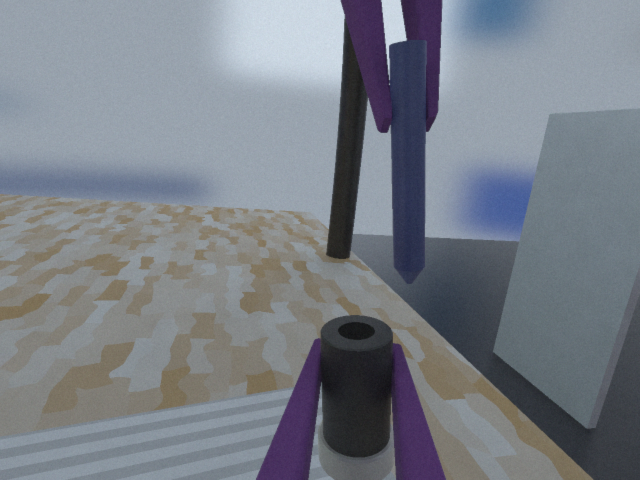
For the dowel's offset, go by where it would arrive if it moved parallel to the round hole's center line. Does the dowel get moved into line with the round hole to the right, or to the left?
left
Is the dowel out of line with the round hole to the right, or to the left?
right
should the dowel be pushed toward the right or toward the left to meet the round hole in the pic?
toward the left
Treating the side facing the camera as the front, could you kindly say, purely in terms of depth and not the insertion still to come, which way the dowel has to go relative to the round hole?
Toward the front
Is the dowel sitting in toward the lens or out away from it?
out
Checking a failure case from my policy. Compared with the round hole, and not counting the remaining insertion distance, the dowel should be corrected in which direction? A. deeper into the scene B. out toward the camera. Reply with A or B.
B
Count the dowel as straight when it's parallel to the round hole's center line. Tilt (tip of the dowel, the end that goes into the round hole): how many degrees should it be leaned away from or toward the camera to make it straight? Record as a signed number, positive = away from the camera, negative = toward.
-3°
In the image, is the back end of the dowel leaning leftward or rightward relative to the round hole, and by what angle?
Leftward, 3°
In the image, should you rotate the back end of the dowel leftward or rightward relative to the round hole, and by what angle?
Rightward, 3°
